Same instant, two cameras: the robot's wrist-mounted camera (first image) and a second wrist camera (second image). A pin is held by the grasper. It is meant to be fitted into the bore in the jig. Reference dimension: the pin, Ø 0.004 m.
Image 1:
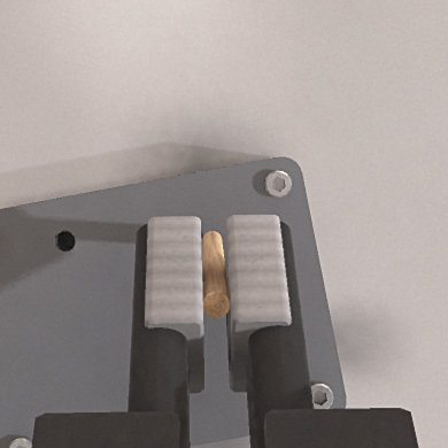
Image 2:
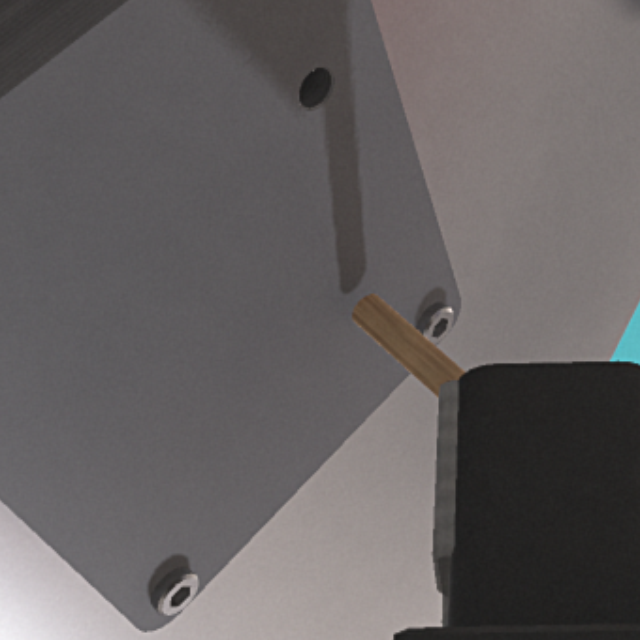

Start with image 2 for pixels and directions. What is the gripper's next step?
Tilt the pin's back end 5° toward the top of the picture and 4° further from the camera, pivoting on its tip. Move the pin 16.5 mm toward the top of the picture and 25.9 mm nearer to the camera. Then slide it straight in.

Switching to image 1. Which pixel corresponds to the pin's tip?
[212, 240]

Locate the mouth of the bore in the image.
[64, 241]

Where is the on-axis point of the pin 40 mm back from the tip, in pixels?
[215, 295]

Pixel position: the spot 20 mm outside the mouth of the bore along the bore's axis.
[45, 252]

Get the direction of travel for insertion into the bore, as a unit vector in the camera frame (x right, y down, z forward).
[0.03, 0.05, 1.00]

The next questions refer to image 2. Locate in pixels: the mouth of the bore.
[316, 88]

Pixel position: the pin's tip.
[366, 308]

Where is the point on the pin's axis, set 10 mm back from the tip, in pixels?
[422, 358]

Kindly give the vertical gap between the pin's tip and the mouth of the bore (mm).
2.1 mm

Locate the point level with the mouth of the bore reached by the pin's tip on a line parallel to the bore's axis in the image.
[353, 300]

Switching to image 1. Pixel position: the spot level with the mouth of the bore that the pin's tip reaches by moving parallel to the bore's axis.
[212, 239]
